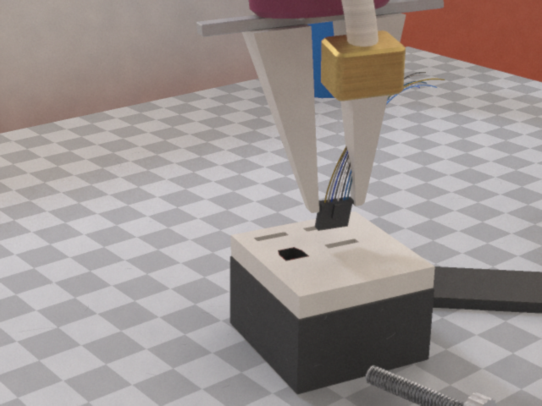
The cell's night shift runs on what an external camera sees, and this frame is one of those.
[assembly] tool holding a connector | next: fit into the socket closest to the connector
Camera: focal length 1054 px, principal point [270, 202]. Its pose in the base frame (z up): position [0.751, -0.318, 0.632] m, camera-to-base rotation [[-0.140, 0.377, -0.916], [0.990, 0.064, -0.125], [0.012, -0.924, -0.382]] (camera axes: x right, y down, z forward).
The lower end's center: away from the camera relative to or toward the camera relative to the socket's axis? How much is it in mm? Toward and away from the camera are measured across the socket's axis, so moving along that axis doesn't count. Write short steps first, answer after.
Lower end at [331, 226], socket at [341, 243]
Gap along the axis ≈ 11.1 mm
Pushed straight in, it lands at [330, 245]
Its miss has a component of 2.4 px toward the camera
Scale that way ≈ 0.76 px/mm
Offset = 2.4 / 0.76 = 3.2 mm
Answer: Toward, 3.2 mm
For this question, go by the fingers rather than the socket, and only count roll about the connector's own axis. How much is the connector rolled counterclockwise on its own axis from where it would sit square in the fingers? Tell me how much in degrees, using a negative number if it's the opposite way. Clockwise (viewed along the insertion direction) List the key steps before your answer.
Across its lower end, its midline runs from [316, 229] to [346, 224]
Square in the fingers, that would run from [314, 227] to [347, 226]
So it's rolled about 12° counterclockwise
Answer: 12
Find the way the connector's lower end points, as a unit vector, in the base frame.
[-0.10, -0.14, -0.99]
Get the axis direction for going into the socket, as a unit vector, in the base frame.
[0.00, 0.00, -1.00]
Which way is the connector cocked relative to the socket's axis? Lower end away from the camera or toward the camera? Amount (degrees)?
Away, 6°
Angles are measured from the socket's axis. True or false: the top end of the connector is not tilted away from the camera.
True
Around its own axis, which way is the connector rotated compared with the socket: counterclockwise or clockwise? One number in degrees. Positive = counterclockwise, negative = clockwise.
1
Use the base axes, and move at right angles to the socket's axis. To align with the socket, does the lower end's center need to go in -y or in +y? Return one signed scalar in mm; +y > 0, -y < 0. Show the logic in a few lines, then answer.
Move right ≈ 6.0 mm, along [-0.07, 1.00, 0.00]
Move away from the camera ≈ 3.2 mm, along [-1.00, -0.07, 0.00]
y: 6.0 × 1.0 + 3.2 × -0.07 = 5.8 mm
Answer: 5.8
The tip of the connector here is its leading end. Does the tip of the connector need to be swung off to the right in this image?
Yes.
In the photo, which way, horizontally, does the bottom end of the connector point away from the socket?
Left
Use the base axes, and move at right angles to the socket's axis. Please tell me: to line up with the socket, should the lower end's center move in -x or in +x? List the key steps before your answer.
Move right ≈ 6.0 mm, along [-0.07, 1.00, 0.00]
Move away from the camera ≈ 3.2 mm, along [-1.00, -0.07, 0.00]
x: 6.0 × -0.07 + 3.2 × -1.0 = -3.6 mm
Answer: -x
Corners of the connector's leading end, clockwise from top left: [314, 227], [344, 222], [348, 226], [318, 231]
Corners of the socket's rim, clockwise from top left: [323, 244], [354, 238], [359, 242], [328, 248]
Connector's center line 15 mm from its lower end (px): [335, 202]
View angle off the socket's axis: 65°
